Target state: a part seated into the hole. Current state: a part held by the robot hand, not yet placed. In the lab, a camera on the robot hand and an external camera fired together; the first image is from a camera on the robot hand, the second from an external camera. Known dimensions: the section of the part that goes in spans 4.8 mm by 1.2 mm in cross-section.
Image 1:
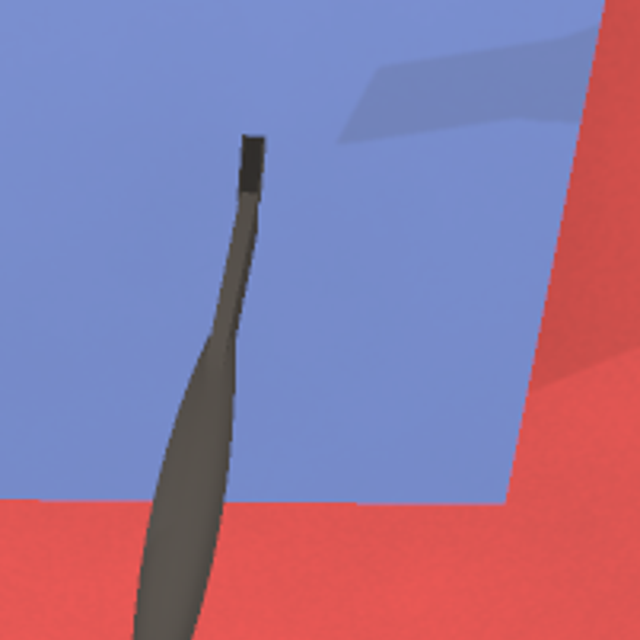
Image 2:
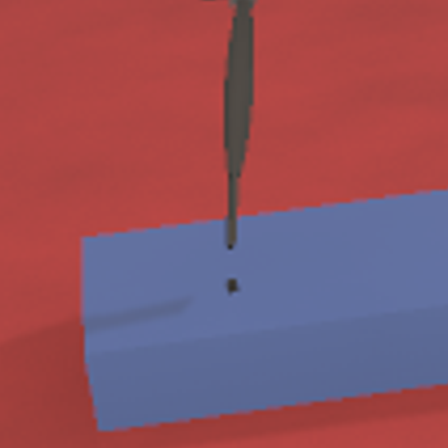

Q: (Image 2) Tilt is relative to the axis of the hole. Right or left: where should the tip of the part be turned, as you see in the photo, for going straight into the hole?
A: right
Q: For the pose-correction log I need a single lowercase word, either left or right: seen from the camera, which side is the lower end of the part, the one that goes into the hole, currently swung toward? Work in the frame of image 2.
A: left
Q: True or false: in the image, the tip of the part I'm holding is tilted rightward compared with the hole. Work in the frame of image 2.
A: False
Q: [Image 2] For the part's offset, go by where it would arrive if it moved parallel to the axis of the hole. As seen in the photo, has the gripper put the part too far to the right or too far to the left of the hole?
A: It has put it too far to the right.
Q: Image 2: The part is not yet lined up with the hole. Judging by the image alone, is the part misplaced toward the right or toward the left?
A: Toward the right
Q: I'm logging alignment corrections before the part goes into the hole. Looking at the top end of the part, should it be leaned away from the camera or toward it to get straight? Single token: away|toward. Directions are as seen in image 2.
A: toward
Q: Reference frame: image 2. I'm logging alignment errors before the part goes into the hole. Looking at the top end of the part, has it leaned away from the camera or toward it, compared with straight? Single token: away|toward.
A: away
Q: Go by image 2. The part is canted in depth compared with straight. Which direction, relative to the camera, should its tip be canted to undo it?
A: Away from the camera
